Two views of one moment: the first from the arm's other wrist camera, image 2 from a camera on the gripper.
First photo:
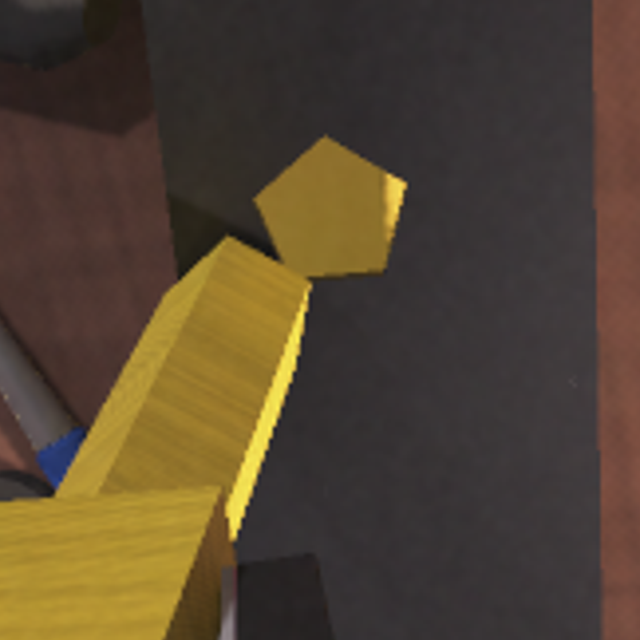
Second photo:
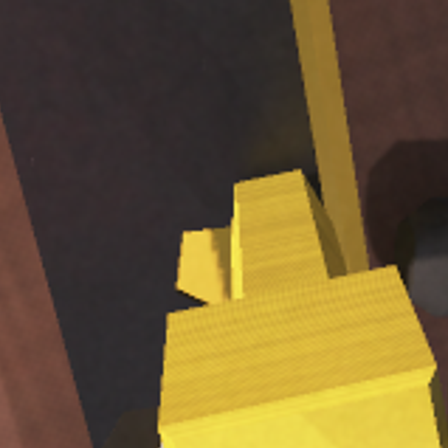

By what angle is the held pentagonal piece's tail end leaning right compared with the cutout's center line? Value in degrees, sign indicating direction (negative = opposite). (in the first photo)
-7
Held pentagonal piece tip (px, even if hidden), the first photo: x=242, y=307

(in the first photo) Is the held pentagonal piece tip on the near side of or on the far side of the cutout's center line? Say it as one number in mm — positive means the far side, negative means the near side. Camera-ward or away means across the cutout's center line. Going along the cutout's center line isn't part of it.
9

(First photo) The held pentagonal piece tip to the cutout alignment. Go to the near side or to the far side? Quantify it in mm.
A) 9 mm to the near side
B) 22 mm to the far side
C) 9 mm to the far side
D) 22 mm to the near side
A
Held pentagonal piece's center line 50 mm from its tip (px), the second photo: x=299, y=346
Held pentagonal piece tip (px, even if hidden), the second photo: x=278, y=217
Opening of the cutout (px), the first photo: x=331, y=216
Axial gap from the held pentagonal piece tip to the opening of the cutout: 2 mm

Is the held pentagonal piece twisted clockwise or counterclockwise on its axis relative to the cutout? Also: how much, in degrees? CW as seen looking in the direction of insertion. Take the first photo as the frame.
Counterclockwise, 3 degrees

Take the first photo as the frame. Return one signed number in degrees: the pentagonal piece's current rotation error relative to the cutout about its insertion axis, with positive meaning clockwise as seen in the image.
-3
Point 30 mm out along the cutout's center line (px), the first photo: x=330, y=320
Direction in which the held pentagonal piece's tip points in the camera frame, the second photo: [-0.17, -0.40, 0.90]
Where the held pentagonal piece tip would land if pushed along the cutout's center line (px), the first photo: x=243, y=300

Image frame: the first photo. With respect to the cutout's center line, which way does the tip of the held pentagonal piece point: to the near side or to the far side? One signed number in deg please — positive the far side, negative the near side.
-3
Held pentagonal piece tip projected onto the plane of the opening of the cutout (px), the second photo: x=279, y=212
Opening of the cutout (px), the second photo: x=223, y=270

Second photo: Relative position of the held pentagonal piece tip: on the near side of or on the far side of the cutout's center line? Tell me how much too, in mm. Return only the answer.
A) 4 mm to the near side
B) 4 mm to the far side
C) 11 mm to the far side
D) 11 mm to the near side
D

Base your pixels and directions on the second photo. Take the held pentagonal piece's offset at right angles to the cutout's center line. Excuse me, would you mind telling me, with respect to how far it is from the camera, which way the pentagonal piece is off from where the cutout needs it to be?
Too near the camera
